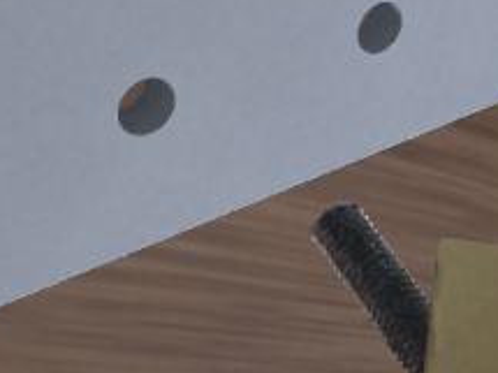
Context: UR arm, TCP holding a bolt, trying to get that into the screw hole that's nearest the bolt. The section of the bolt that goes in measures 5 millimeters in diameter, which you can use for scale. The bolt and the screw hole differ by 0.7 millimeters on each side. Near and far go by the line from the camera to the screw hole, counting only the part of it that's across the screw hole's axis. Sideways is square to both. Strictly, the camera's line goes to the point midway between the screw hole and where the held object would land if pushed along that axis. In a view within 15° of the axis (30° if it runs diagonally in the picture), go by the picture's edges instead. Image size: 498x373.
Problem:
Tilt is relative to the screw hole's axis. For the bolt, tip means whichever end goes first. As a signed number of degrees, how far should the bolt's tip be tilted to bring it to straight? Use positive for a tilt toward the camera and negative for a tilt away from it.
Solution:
-12°

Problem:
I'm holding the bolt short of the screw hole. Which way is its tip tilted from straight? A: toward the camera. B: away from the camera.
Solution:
A

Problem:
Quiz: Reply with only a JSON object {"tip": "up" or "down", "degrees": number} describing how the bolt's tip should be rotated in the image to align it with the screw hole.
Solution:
{"tip": "down", "degrees": 13}

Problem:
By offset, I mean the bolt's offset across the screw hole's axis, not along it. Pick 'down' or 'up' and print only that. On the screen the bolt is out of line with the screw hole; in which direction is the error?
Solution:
up

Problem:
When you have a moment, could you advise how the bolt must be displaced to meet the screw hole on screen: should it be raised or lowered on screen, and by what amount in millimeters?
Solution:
Lowered, 2.8 mm
